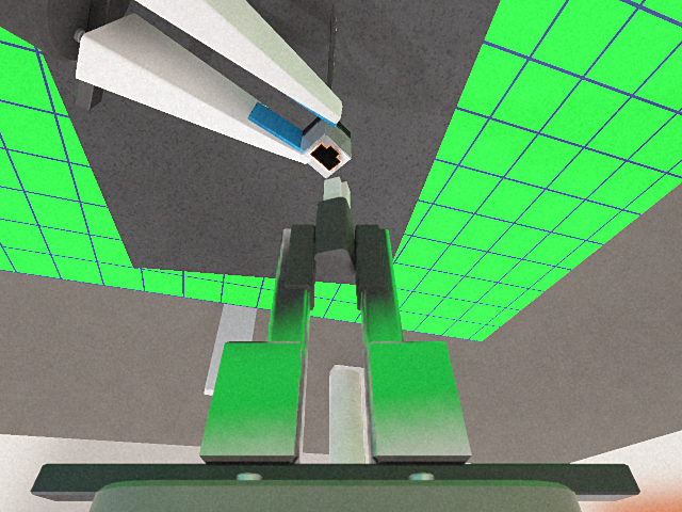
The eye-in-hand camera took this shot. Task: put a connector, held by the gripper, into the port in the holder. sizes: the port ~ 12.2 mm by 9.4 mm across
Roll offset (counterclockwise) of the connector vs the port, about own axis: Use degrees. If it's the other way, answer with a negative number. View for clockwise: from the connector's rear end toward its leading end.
-26.5
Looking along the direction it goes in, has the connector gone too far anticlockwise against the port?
No
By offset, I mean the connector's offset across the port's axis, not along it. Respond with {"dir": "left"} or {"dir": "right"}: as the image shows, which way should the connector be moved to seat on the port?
{"dir": "left"}
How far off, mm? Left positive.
-4.8 mm
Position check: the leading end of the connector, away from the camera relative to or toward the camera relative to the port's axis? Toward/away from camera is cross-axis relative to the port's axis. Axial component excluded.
Away
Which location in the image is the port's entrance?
[325, 157]
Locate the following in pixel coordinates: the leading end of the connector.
[335, 188]
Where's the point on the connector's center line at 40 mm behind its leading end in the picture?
[335, 258]
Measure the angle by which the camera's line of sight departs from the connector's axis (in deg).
37.7°
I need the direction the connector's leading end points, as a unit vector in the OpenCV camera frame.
[0.01, -0.73, 0.68]
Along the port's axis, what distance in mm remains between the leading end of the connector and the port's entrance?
11.8 mm
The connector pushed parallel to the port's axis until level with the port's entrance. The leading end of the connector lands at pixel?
[336, 172]
